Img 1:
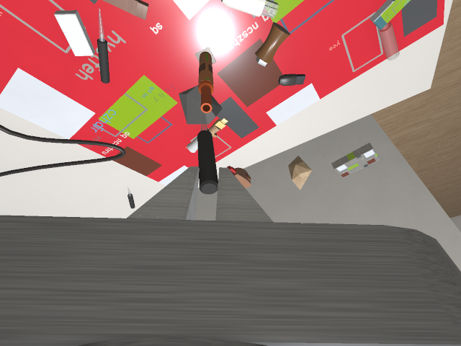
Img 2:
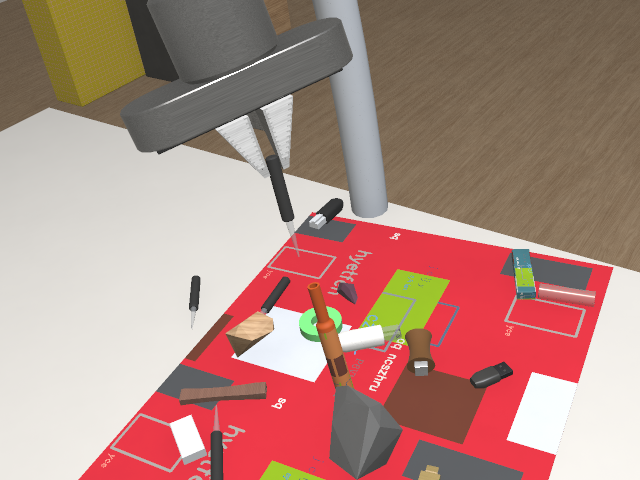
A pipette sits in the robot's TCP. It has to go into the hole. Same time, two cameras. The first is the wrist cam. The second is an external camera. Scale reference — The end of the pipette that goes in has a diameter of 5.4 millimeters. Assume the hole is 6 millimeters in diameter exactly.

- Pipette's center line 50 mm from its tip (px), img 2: (280,191)
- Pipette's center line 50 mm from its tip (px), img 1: (206,156)
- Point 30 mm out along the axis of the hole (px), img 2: (302,249)
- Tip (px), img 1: (202,114)
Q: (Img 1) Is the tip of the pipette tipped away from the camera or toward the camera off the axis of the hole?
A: Away
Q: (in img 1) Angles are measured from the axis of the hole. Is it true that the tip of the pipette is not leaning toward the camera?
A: Yes
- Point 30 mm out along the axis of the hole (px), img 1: (206,129)
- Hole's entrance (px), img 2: (313,285)
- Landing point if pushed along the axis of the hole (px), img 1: (203,99)
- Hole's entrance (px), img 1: (206,108)
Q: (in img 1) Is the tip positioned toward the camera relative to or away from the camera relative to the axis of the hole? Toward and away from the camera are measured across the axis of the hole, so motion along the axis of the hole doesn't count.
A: Toward
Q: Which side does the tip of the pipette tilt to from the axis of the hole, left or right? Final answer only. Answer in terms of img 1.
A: Left
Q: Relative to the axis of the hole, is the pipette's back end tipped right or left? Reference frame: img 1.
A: Right
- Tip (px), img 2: (298,256)
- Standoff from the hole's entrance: 22 mm
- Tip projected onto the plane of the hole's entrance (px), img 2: (306,282)
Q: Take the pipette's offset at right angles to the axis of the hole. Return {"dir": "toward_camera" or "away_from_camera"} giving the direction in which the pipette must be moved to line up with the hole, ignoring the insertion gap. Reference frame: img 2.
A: {"dir": "toward_camera"}
